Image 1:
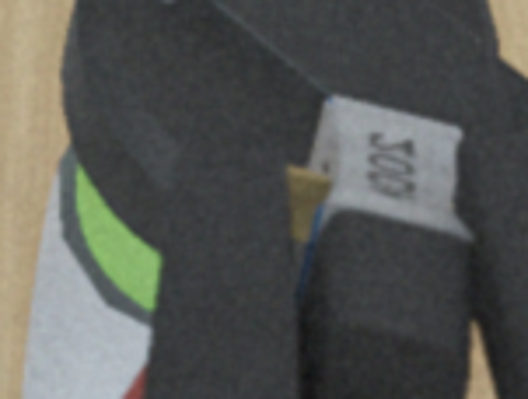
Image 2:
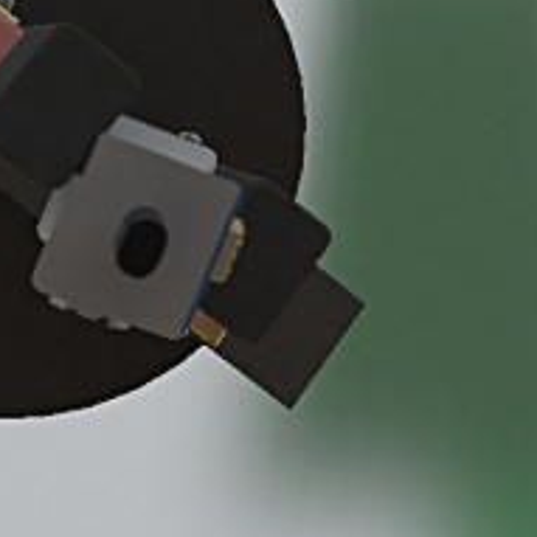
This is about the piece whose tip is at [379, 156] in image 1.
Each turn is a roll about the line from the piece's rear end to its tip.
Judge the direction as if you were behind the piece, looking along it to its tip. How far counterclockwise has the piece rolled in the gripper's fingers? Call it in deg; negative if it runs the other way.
-17
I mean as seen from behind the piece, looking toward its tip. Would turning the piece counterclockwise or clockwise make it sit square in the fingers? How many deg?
Counterclockwise, 17°
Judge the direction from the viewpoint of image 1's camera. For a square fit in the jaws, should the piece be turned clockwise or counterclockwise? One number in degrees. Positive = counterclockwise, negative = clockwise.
+17
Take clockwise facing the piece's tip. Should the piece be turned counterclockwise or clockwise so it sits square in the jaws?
Clockwise
